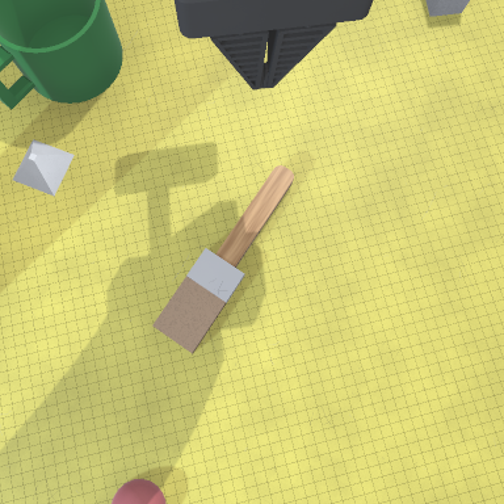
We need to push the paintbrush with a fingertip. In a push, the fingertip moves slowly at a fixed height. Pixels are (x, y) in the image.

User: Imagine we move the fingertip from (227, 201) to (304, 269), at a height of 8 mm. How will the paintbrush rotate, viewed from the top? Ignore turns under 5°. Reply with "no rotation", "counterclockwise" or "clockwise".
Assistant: clockwise
